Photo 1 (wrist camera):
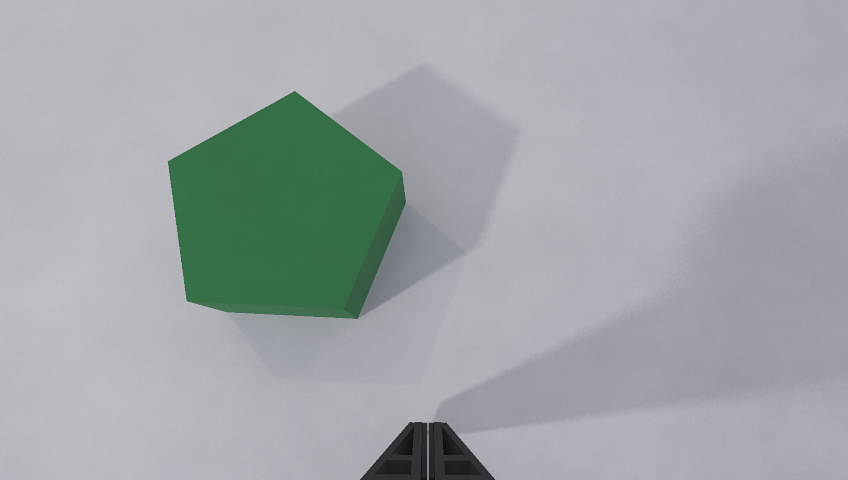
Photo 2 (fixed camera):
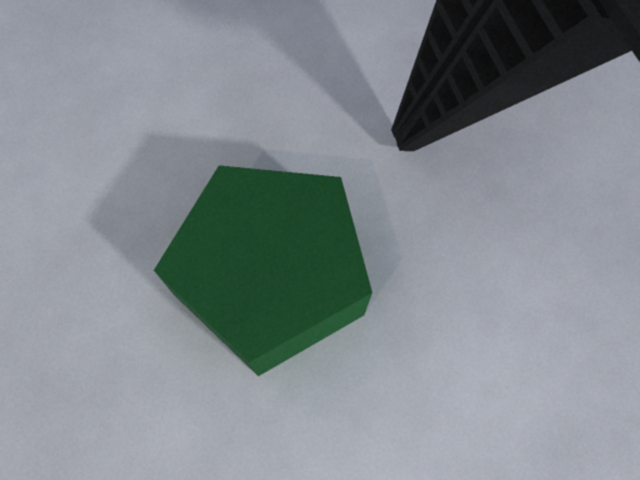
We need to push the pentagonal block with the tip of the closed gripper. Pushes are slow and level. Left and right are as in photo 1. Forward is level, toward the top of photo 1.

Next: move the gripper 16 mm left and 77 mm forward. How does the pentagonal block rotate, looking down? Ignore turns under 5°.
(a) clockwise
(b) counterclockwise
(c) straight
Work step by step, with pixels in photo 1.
The push goes from (427, 433) to (381, 194).
In photo 1, it goes mostly up.
The center of mass is at (291, 216). Projected to the push's height, it's at (299, 224).
The push's line passes right of the center of mass.
Pushing up, right of the center of mass, turns it counterclockwise.
Answer: b
